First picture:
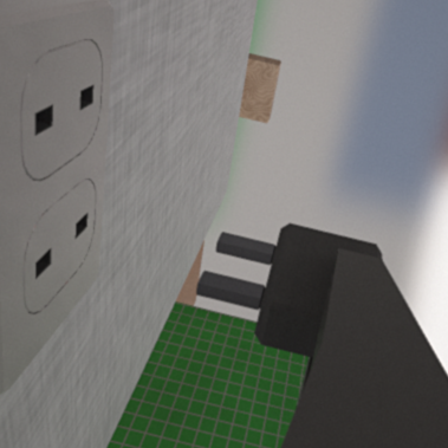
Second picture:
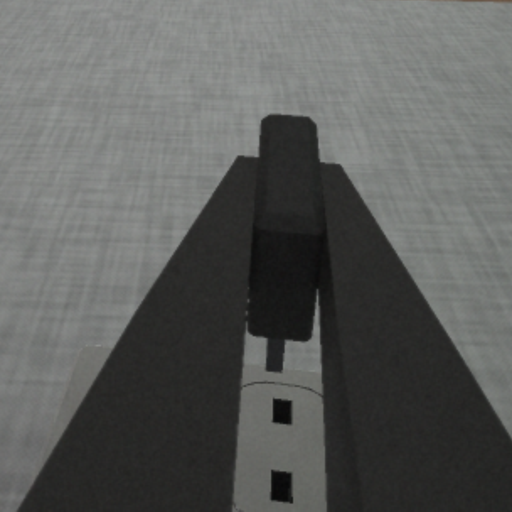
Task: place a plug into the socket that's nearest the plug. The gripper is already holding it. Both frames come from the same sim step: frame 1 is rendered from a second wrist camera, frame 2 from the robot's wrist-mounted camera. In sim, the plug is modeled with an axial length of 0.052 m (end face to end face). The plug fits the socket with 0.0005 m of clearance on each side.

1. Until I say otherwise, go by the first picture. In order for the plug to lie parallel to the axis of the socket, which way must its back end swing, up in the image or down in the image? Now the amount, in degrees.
0°
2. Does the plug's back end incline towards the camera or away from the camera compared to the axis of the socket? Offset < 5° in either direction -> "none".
none
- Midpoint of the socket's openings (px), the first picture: x=63, y=243
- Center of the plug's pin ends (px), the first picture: x=209, y=260
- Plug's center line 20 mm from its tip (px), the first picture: x=275, y=276
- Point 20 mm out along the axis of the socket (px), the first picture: x=129, y=259
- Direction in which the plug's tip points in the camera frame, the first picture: [-0.97, -0.23, 0.03]
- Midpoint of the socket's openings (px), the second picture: x=282, y=446
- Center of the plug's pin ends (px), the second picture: x=274, y=326
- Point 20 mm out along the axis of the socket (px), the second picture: x=287, y=397
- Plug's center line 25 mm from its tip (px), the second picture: x=281, y=250
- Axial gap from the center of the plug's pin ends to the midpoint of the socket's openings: 43.2 mm
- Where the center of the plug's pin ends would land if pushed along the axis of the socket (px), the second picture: x=264, y=438
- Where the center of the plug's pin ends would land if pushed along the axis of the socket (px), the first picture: x=67, y=225
